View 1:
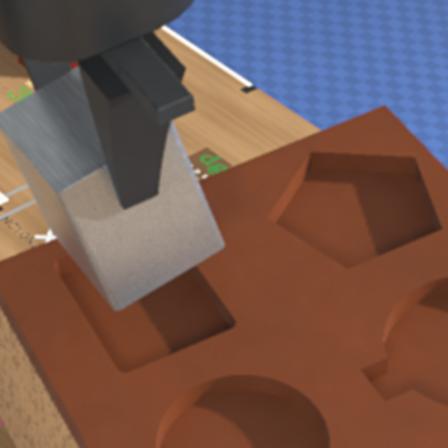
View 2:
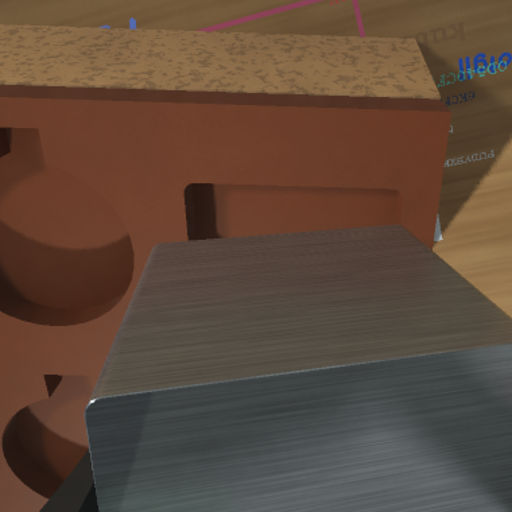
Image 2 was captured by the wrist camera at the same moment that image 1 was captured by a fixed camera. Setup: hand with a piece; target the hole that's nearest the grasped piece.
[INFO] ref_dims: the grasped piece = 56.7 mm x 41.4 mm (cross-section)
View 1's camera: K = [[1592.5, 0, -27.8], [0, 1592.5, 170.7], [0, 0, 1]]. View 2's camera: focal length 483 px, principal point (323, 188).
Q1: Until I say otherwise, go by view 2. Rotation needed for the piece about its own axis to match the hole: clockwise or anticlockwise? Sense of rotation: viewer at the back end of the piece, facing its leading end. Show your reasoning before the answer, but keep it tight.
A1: Across its leading end, its midline runs from (159, 332) to (404, 305)
Matched to the hole, that would run from (159, 328) to (404, 308)
So it's rolled about 2° anticlockwise
So: clockwise

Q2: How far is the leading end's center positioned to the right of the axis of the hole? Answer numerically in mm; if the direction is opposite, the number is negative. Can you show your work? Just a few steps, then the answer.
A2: Leading end at (287, 318), hole at (293, 256)
Gap along the axis ≈ 26.9 mm
Pushed straight in, it lands at (294, 257)
Its miss has a component of 1.2 px to the right
Scale that way ≈ 3.55 px/mm
Offset = 1.2 / 3.55 = 0.3 mm
So: +0.3

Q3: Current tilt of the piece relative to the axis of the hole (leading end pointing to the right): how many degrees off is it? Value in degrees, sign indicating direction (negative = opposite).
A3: -10

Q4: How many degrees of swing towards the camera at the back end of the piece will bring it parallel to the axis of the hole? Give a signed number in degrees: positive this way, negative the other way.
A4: -11
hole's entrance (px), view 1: (142, 292)
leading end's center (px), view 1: (134, 237)
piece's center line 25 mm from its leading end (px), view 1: (108, 181)
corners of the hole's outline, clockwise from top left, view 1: (51, 261), (161, 216), (239, 325), (121, 375)
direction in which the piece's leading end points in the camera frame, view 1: [0.39, 0.74, 0.54]
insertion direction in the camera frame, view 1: [0.17, 0.72, 0.67]
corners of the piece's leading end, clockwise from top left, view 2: (150, 243), (406, 223), (402, 380), (168, 413)
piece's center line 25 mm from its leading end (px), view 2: (305, 384)
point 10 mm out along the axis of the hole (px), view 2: (291, 276)
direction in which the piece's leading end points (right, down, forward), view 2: [-0.19, -0.23, 0.95]
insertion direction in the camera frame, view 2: [0.00, -0.39, 0.92]
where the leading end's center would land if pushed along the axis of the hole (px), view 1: (142, 291)
